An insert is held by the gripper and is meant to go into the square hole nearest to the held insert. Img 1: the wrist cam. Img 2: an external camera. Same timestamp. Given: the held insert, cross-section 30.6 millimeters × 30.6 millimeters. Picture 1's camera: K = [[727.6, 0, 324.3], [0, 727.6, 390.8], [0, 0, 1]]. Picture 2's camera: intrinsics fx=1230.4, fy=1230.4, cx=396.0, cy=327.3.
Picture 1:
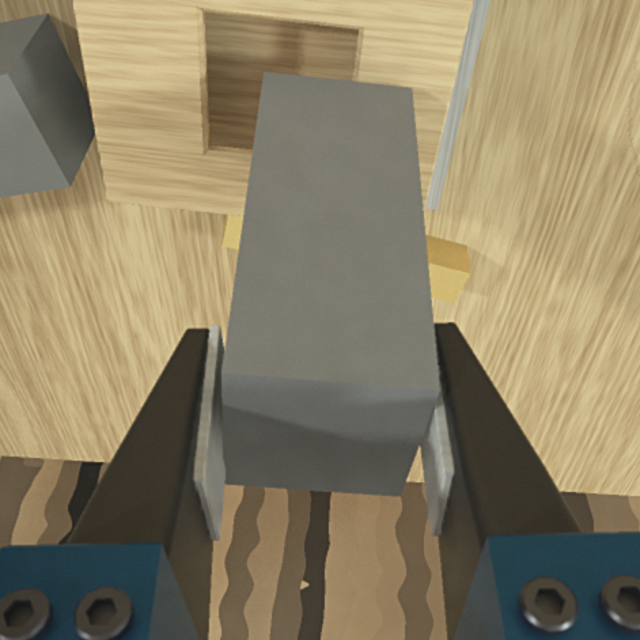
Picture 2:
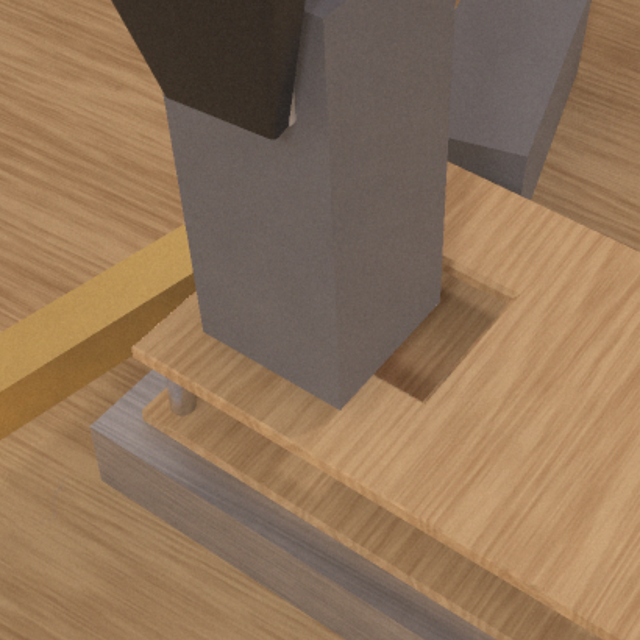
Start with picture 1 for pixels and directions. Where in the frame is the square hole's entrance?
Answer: [277, 96]

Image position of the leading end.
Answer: [330, 144]

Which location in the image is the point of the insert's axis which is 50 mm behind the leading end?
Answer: [325, 308]

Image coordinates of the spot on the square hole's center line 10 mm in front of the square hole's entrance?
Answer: [272, 122]

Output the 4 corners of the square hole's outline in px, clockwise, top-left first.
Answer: [201, 13], [358, 31], [342, 167], [207, 152]

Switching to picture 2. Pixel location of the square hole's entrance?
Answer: [398, 306]

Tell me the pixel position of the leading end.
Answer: [323, 316]

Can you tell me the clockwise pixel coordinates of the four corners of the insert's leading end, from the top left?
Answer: [203, 331], [307, 233], [440, 301], [340, 410]

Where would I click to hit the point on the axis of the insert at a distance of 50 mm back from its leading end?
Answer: [310, 96]

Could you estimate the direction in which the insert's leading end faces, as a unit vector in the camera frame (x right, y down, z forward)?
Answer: [-0.01, 0.66, 0.75]

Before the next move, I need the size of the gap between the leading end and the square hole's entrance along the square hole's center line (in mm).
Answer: 2.6 mm

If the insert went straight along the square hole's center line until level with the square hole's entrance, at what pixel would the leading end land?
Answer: [322, 326]

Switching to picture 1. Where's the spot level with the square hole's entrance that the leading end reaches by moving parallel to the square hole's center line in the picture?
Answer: [331, 138]

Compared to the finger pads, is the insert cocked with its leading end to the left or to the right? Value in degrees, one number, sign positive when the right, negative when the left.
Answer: 2

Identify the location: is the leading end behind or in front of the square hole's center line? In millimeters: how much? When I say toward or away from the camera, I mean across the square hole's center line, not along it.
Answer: Behind, 7.6 mm

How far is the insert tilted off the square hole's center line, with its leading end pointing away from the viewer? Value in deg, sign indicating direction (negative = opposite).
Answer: -1

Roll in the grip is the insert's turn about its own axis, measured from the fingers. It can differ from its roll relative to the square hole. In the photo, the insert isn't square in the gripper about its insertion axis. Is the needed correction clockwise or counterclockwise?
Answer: Counterclockwise

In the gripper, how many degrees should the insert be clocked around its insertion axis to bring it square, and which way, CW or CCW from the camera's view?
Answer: 7° CCW

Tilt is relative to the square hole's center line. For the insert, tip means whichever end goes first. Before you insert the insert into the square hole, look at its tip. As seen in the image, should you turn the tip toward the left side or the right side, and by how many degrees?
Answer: The right side, 2 degrees

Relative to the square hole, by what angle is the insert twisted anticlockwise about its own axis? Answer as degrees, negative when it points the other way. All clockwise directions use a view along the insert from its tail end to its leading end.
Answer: -1

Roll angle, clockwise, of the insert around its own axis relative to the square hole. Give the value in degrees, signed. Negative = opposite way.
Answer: 1
